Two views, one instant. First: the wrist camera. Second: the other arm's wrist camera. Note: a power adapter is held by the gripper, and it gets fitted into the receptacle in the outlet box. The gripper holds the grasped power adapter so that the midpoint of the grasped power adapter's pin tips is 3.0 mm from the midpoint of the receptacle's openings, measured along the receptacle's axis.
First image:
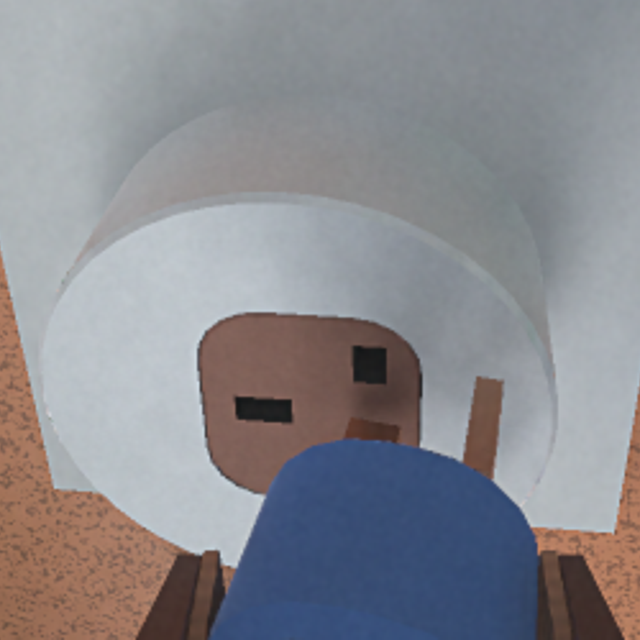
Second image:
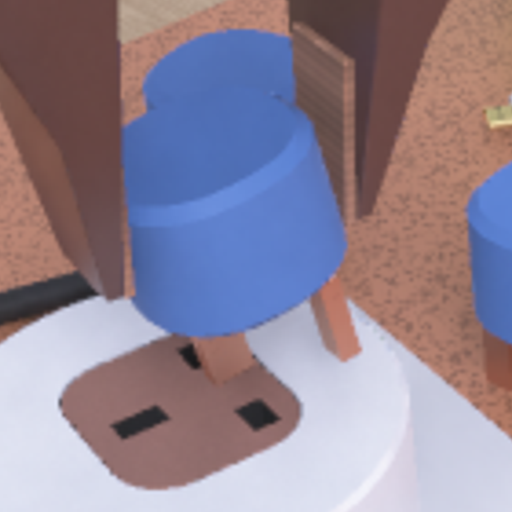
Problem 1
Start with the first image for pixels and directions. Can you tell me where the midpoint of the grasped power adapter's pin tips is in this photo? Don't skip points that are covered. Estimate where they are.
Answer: (423, 438)

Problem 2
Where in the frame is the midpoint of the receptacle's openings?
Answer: (310, 413)

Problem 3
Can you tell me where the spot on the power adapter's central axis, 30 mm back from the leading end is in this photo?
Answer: (381, 628)

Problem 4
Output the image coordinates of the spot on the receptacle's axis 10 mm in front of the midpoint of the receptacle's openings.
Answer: (299, 468)

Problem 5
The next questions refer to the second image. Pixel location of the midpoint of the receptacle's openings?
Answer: (178, 405)

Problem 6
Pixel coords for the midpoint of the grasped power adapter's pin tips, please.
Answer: (267, 352)

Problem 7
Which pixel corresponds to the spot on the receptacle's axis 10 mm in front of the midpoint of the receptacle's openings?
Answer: (169, 359)

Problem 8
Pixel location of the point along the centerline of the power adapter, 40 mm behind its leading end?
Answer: (200, 162)

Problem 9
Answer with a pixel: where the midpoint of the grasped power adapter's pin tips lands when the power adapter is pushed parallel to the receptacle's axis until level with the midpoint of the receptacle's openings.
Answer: (269, 365)

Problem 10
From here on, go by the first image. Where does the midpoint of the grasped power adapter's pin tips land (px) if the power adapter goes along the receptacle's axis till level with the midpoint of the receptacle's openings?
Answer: (424, 421)

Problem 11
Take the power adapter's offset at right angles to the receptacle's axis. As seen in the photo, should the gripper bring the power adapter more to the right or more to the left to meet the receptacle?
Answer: It should bring it more to the left.

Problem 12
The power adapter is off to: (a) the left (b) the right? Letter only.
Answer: b

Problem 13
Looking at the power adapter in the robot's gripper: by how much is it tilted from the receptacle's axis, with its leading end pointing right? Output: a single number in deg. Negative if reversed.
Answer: 8.1

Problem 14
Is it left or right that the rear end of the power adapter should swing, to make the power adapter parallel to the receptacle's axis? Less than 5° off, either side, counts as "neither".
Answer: right

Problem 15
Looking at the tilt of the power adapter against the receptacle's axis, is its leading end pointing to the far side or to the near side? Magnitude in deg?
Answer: far side, 2.9°

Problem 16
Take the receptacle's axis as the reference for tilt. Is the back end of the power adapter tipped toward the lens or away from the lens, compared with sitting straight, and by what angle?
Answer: Toward the lens, 2.9°

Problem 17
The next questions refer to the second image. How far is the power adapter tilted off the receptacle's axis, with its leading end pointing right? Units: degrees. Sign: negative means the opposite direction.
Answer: 8.6

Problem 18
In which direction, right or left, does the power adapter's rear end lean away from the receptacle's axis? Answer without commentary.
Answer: left

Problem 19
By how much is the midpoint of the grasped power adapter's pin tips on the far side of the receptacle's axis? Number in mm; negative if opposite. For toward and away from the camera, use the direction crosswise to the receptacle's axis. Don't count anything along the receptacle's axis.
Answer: 7
